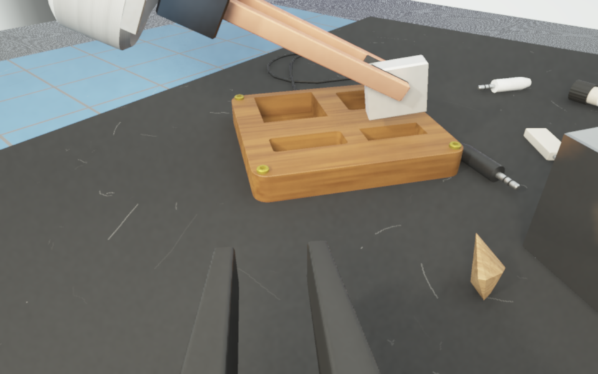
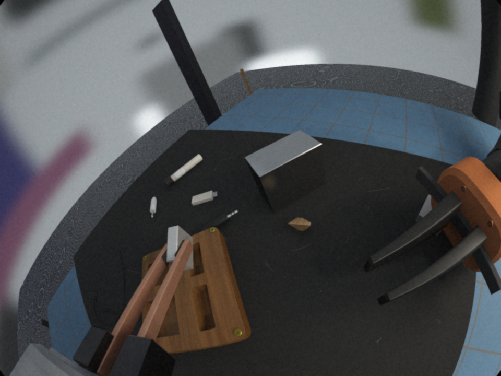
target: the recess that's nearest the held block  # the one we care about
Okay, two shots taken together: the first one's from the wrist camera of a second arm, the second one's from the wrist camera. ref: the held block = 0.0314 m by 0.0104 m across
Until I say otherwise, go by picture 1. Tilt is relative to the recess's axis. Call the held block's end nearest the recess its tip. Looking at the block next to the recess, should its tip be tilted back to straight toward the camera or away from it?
Its tip should be tilted back toward the camera.
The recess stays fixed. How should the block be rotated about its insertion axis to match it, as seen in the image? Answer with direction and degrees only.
counterclockwise 10.6 degrees
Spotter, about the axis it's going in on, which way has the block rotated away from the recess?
Clockwise
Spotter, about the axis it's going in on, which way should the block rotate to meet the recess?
Counterclockwise
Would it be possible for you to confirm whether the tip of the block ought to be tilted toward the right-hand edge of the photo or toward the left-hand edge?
It ought to be tilted toward the left-hand edge.
